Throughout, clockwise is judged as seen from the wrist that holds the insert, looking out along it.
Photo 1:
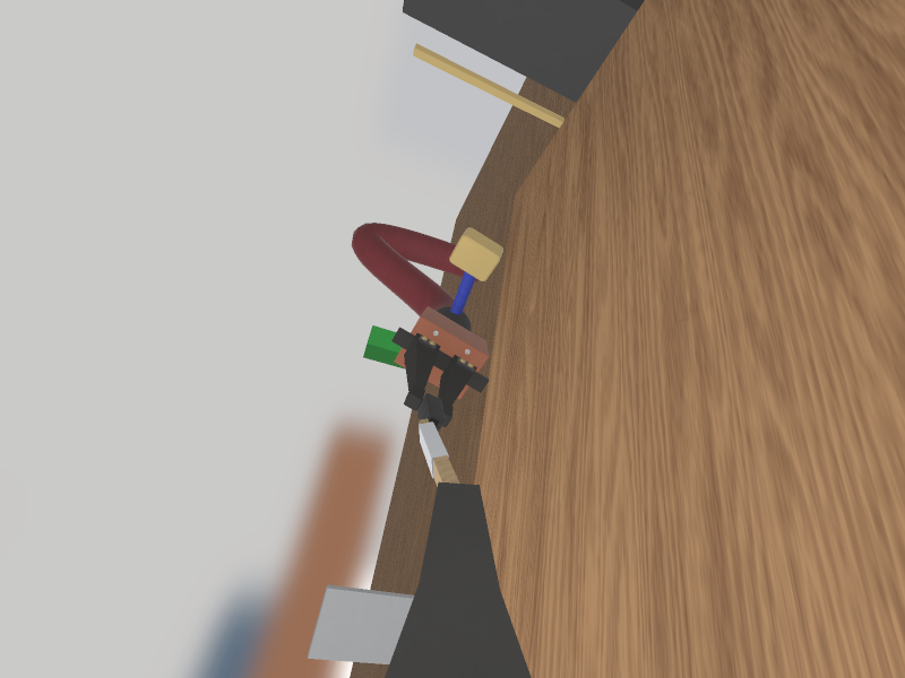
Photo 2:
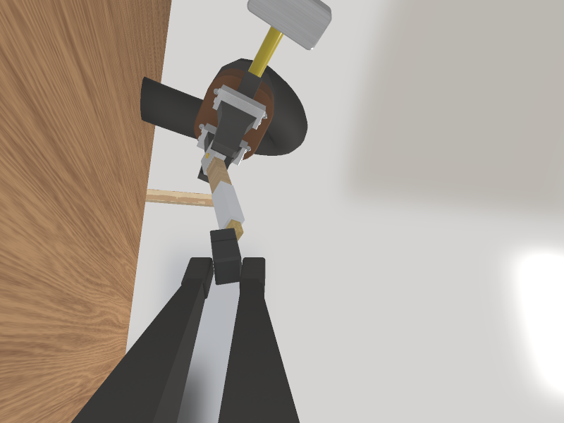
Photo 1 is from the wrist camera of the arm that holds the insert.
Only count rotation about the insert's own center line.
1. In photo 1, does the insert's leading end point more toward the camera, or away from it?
Away
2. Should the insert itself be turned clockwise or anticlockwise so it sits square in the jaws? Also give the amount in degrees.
6° clockwise
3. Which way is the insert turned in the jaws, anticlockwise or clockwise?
Anticlockwise
